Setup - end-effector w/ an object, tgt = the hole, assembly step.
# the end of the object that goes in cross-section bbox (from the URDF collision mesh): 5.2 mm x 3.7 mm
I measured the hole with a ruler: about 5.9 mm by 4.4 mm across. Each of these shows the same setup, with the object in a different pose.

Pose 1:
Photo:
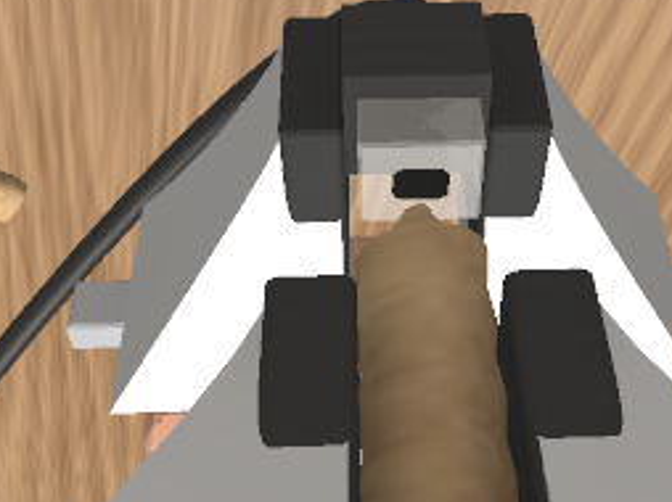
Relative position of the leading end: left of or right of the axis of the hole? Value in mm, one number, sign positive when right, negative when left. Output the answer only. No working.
-1
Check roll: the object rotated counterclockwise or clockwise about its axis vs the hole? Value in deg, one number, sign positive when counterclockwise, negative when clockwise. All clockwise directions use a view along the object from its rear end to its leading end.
32
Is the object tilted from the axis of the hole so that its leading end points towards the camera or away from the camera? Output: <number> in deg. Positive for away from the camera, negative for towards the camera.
-4
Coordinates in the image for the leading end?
[416, 210]
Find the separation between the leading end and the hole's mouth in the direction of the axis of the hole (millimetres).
10 mm

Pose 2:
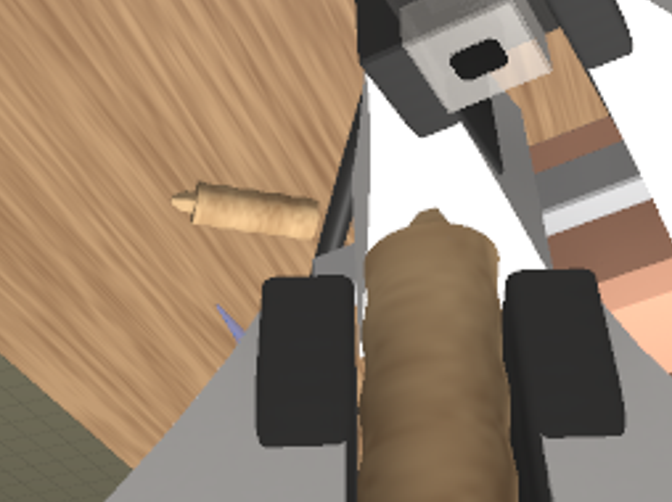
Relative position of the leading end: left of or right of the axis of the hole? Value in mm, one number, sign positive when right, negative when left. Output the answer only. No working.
-6
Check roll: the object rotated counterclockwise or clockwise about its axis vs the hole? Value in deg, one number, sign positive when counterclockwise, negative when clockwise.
-2
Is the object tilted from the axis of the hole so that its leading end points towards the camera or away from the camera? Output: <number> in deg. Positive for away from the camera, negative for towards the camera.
-1
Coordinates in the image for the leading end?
[429, 214]
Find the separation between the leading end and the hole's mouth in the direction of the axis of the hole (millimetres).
22 mm

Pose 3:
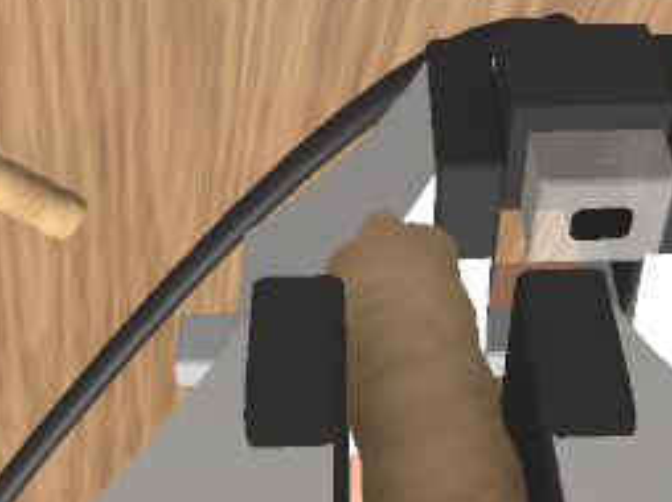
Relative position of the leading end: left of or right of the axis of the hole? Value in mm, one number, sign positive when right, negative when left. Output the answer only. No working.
-21
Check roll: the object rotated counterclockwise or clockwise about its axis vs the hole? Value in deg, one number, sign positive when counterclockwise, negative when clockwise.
23
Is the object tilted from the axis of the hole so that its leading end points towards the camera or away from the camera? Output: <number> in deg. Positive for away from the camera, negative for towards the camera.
-3
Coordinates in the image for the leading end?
[378, 216]
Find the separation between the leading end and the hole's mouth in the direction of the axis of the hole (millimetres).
0 mm

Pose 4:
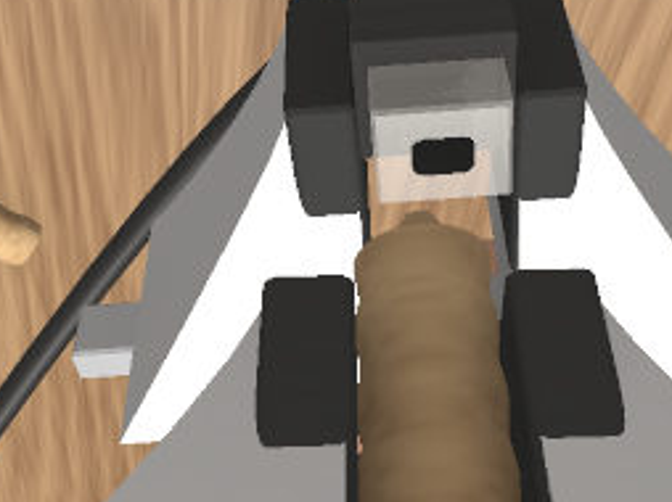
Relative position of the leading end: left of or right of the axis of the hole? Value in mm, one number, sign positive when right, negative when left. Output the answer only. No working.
-3
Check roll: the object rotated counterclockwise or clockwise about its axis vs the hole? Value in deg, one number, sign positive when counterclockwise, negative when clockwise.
6
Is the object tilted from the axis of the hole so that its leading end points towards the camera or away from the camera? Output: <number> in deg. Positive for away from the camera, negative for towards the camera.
-3
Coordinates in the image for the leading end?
[418, 216]
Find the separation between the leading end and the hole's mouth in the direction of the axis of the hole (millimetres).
3 mm

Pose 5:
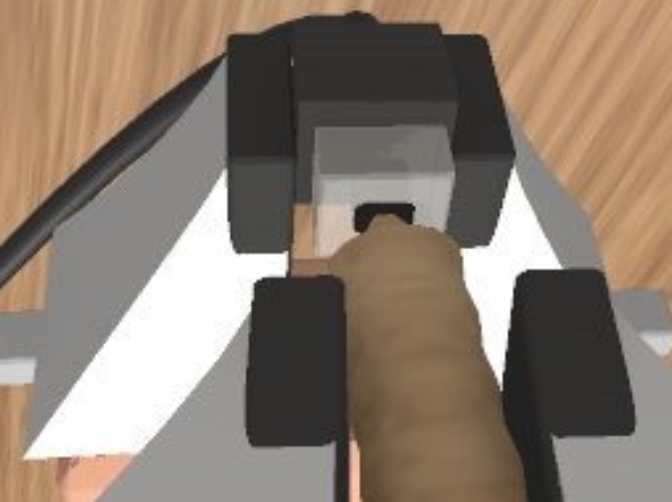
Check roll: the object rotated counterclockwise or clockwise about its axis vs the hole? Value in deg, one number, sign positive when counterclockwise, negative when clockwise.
-1
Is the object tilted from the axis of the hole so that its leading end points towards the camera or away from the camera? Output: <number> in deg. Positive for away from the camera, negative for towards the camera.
1
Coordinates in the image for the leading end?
[384, 220]
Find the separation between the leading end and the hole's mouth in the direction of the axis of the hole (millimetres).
3 mm

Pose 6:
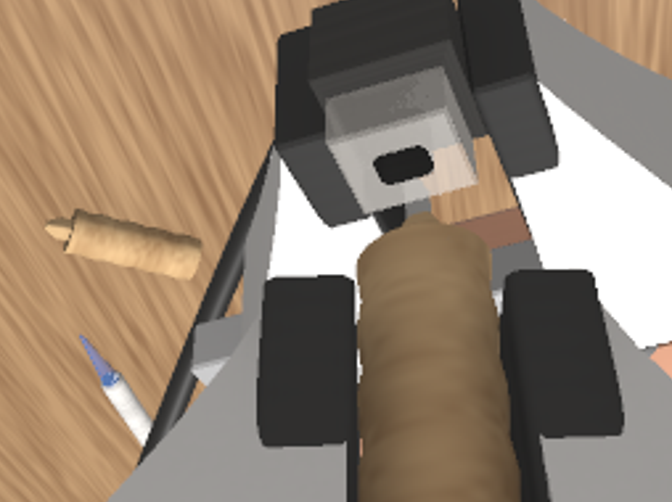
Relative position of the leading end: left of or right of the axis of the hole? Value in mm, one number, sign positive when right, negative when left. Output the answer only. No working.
1
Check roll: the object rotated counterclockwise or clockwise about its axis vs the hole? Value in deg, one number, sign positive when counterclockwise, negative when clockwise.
0
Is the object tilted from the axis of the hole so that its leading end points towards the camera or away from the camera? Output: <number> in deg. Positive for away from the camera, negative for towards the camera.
1
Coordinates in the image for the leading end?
[420, 218]
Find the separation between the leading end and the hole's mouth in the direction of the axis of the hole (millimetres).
11 mm

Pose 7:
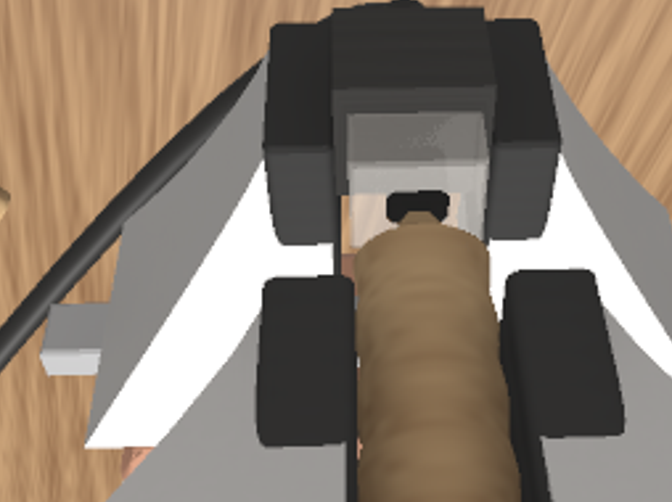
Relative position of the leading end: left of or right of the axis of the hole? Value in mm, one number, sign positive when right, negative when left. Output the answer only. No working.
0
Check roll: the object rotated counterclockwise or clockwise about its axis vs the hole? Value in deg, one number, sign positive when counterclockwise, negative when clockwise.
0
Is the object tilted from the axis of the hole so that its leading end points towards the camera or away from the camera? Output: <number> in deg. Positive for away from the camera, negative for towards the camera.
0
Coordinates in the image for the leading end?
[418, 216]
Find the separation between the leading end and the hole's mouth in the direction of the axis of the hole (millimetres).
1 mm

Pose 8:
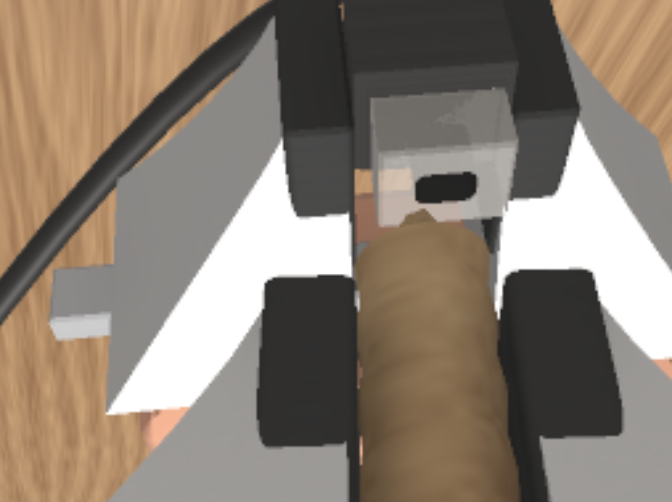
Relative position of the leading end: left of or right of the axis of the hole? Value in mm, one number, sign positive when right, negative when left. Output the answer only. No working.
-3
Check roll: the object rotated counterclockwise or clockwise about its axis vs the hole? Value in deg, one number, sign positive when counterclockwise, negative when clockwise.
30
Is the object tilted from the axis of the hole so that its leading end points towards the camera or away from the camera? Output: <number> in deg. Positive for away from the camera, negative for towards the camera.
8
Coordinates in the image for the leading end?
[418, 216]
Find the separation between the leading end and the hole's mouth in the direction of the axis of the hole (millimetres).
2 mm
